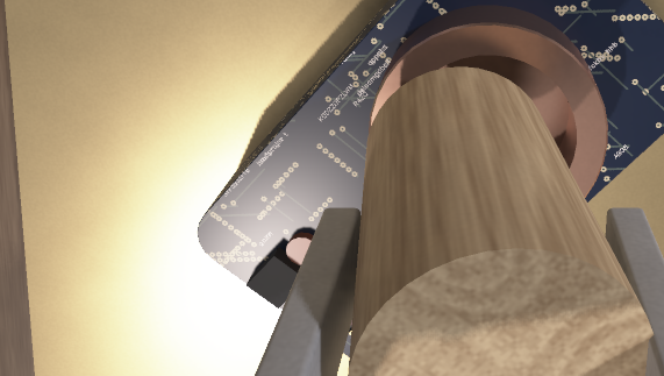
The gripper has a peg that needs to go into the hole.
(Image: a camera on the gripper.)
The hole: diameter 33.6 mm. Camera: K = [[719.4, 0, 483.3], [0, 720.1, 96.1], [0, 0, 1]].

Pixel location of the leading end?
(458, 153)

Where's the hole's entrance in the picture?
(488, 140)

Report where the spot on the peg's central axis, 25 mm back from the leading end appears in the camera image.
(473, 226)

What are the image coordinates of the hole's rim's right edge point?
(576, 142)

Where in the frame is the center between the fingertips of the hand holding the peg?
(483, 240)

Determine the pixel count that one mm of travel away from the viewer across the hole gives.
4.9

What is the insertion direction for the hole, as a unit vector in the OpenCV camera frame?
[0.00, -0.34, 0.94]

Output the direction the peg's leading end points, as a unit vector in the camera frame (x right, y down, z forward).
[-0.12, -0.34, 0.93]

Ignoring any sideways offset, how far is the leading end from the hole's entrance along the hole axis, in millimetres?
11 mm

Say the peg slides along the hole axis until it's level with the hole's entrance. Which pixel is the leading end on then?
(460, 129)

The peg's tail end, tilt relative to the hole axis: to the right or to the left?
Right

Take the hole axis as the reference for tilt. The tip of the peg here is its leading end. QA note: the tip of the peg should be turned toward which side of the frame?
Right

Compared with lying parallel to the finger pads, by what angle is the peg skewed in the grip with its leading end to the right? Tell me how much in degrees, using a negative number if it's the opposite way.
-7

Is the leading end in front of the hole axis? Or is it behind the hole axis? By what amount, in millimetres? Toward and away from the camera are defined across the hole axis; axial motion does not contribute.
2 mm in front

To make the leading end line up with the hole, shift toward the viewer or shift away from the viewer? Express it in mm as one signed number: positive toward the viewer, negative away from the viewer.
-2

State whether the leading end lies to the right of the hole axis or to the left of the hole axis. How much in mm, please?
5 mm left

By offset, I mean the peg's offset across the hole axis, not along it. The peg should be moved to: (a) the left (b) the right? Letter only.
b
